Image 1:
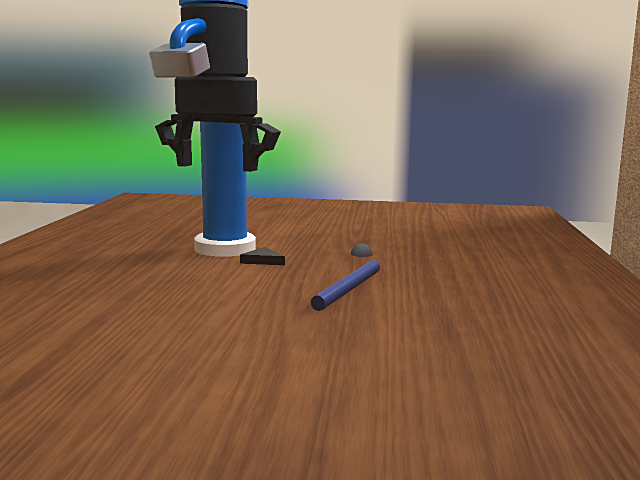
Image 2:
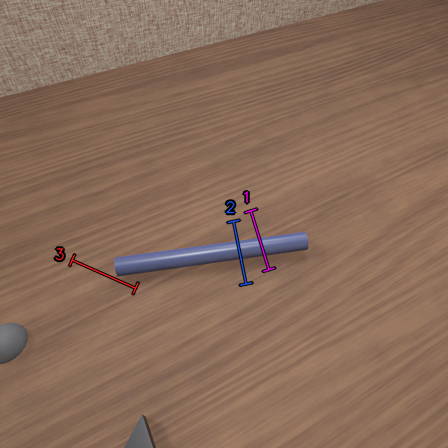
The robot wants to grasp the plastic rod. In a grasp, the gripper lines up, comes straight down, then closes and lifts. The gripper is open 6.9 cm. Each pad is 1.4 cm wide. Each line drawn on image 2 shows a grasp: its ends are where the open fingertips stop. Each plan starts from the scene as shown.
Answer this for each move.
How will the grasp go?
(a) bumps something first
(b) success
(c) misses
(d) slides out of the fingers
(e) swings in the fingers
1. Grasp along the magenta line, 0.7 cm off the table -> b
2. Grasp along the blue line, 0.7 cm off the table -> b
